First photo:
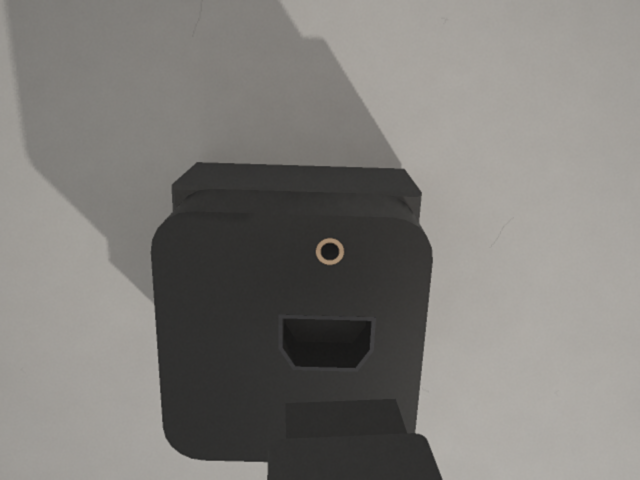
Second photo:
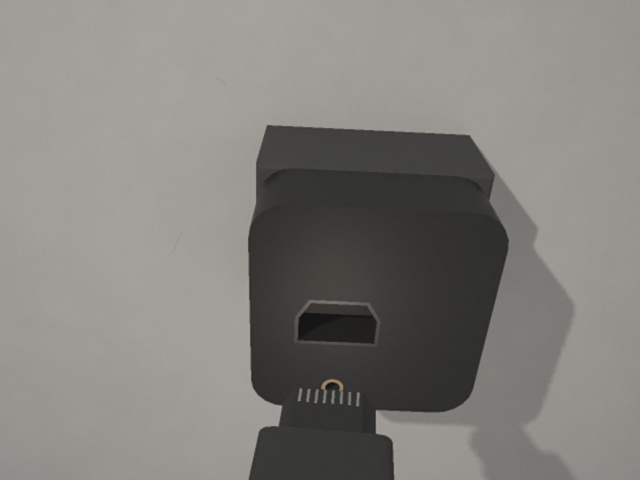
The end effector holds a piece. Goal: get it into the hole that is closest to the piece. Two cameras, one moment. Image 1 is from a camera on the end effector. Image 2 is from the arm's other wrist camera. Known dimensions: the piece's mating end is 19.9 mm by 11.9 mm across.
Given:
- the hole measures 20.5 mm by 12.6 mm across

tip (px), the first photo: [340, 428]
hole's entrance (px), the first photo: [326, 343]
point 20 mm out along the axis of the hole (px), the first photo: [327, 393]
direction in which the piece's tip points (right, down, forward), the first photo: [-0.07, -0.31, 0.95]
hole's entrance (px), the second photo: [337, 323]
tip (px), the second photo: [329, 409]
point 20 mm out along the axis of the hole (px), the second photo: [338, 378]
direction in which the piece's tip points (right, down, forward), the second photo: [0.08, -0.50, 0.86]
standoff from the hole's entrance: 30.0 mm
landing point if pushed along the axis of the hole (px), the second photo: [328, 321]
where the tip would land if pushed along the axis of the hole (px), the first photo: [335, 346]
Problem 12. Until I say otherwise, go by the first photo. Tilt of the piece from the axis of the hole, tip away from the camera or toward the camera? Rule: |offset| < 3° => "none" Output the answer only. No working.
none
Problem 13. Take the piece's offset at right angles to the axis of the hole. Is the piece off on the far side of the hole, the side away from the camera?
Yes
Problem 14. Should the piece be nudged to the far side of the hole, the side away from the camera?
No
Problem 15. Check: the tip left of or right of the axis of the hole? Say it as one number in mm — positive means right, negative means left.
2.2
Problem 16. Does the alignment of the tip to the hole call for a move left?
yes
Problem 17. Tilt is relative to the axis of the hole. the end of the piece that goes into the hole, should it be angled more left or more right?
right
